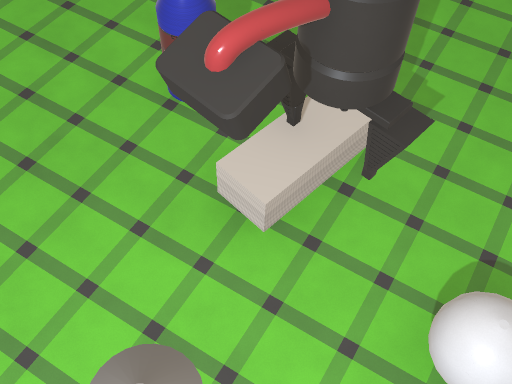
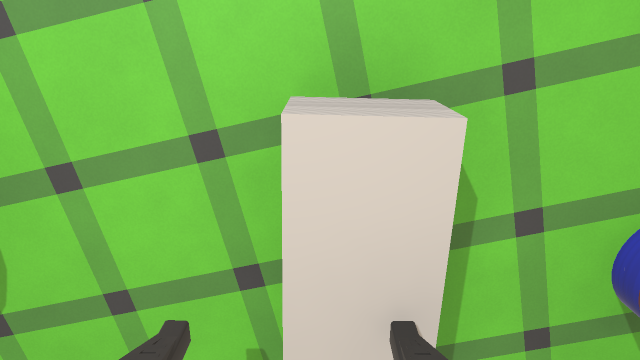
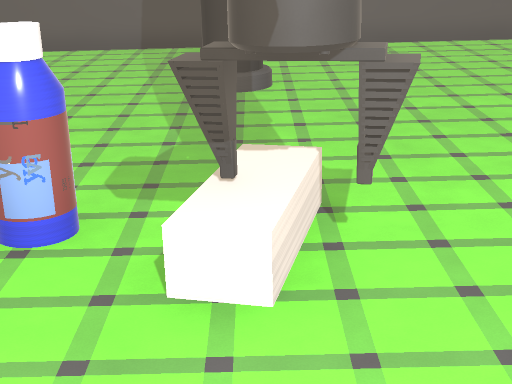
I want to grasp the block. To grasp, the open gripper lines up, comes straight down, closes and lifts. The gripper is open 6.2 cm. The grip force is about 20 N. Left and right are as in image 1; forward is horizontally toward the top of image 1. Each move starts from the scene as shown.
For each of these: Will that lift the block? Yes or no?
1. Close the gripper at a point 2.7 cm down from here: No
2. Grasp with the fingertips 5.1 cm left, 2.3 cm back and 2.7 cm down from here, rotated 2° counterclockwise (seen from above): Yes
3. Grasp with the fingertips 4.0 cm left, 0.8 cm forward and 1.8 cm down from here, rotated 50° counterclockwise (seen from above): No
